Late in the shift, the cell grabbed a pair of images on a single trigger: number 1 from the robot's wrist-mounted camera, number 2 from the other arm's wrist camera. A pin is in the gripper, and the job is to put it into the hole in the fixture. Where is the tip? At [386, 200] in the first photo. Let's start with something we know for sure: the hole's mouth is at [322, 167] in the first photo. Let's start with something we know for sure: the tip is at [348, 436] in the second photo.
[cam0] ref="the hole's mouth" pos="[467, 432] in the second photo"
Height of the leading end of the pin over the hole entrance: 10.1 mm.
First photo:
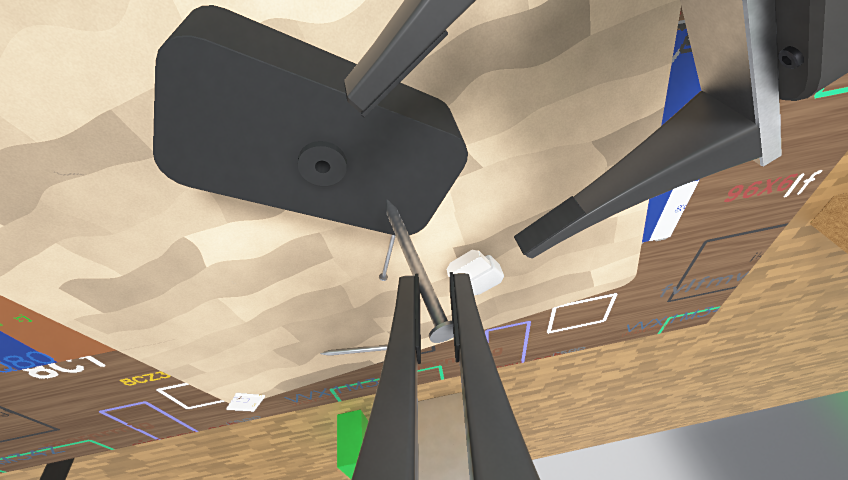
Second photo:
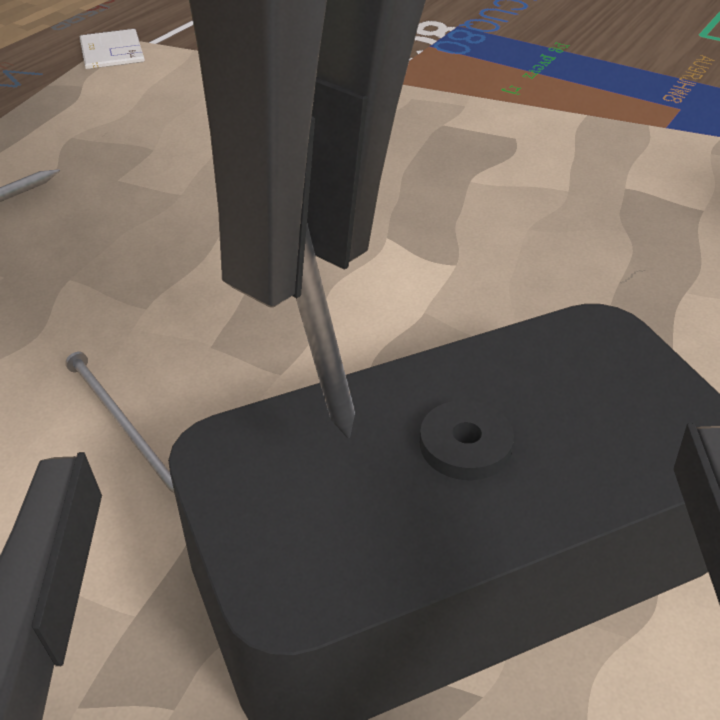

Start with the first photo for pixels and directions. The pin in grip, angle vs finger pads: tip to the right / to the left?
left
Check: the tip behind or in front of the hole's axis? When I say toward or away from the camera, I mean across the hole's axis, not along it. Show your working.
The first photo: tip at [386, 200], hole at [322, 167]
The second photo: tip at [348, 436], hole at [467, 432]
Let g be the gap along the axis, d the offset away from the first photo's camera, and s the offset to the right in the first photo
s ≈ 22.5 mm
In the first photo it looks 10.1 mm out along the axis: 0.57 g + 0.82 d - 0.11 s = 10.1
In the second photo it looks -19.8 mm across the axis (right is positive): -0.82 d - 0.57 s = -19.8
Solving: g = 9.8 mm, d = 8.5 mm
=> behind
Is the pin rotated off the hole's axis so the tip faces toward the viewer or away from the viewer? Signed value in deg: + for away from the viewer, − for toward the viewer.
-1
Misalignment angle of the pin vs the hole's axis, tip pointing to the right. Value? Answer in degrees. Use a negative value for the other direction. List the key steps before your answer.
Tip at [386, 200]
50 mm back along its center line: [435, 309]
If it were straight, that would be at [403, 313]
The difference has a component of 32.1 px to the right
At about 3.48 px/mm, that's 32.1 / 3.48 = 9.2 mm
Its rear end leans asin(9.2 / 50) = 11° that way, so its tip points to the left
=> -11
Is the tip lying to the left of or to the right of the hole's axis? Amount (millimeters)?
right, 22.5 mm
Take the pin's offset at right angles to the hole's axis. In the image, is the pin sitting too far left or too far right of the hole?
Right
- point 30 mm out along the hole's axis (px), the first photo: [320, 222]
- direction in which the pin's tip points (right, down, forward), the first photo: [-0.34, -0.70, 0.63]
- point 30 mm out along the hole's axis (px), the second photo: [480, 306]
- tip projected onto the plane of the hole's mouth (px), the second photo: [349, 475]
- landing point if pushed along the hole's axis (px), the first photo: [384, 183]
